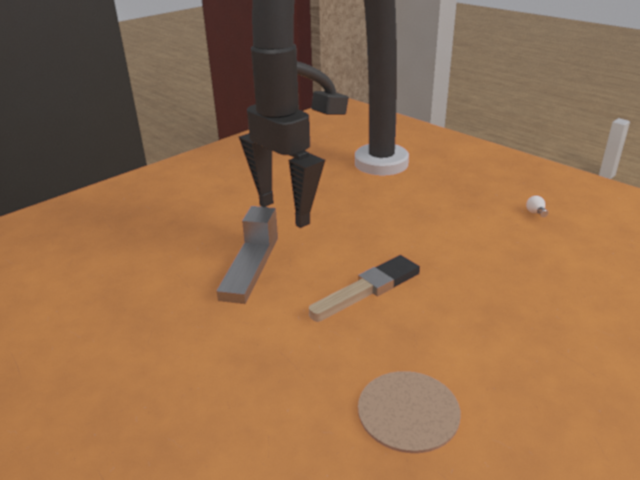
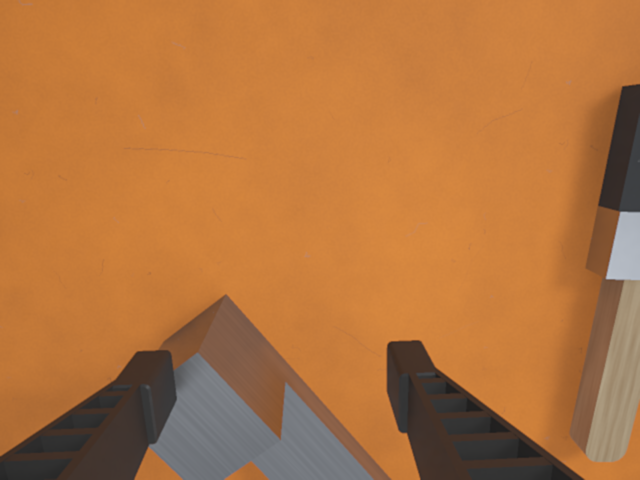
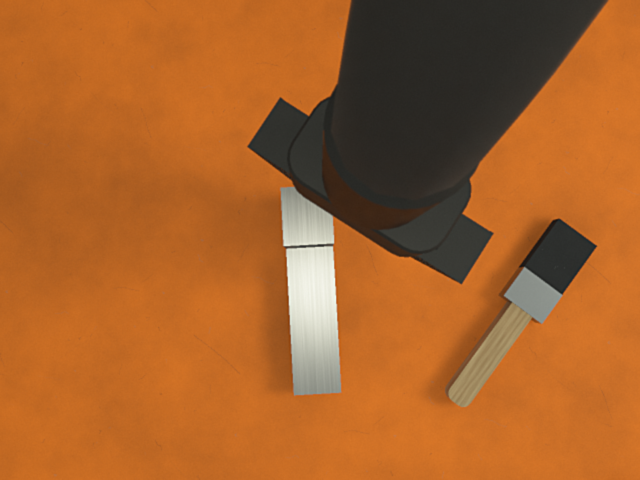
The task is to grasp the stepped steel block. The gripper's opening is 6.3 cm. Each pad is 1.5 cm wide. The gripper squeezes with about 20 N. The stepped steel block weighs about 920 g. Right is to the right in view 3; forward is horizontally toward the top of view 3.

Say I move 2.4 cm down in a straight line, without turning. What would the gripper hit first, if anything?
The stepped steel block
